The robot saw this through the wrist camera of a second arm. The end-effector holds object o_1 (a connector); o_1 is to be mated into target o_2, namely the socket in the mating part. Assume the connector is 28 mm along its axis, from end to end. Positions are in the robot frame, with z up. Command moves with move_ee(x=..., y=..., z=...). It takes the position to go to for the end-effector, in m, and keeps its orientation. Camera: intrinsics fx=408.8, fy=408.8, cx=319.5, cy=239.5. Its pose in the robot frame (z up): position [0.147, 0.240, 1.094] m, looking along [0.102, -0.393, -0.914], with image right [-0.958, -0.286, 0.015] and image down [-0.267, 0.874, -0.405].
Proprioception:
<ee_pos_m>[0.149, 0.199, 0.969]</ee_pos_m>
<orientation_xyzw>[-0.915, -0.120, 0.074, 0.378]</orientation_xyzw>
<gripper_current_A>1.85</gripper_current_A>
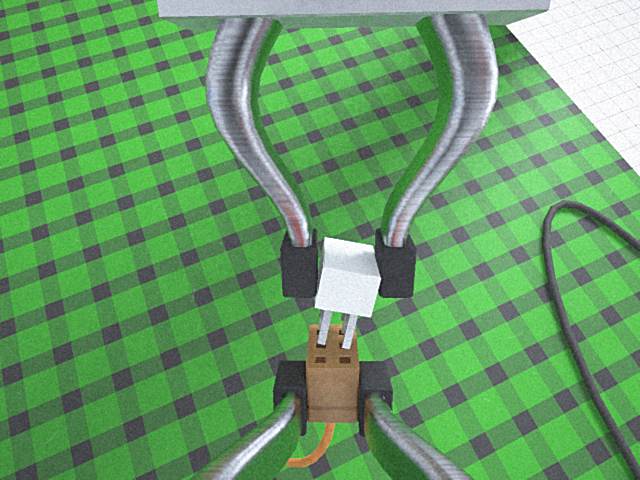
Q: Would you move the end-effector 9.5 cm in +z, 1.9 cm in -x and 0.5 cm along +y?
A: move_ee(x=0.130, y=0.204, z=1.064)

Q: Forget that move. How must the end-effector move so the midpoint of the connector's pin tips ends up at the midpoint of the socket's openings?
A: move_ee(x=0.148, y=0.203, z=0.965)
